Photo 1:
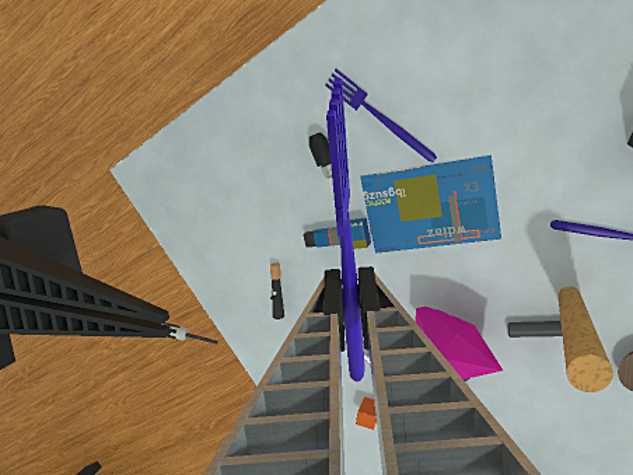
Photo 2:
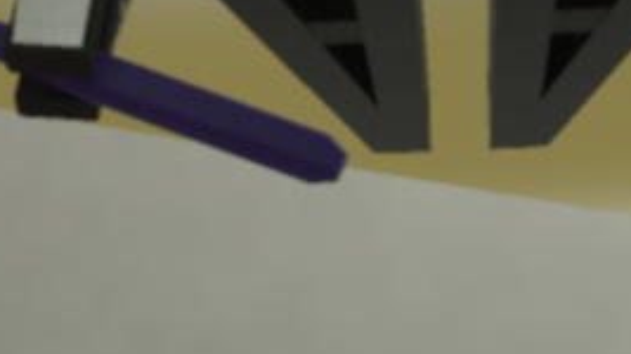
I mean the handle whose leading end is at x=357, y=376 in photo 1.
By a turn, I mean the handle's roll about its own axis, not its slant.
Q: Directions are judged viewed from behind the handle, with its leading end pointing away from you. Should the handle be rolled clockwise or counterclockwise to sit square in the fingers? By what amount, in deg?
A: Counterclockwise, 8°
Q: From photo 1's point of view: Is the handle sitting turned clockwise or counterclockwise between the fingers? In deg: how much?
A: Clockwise, 8°
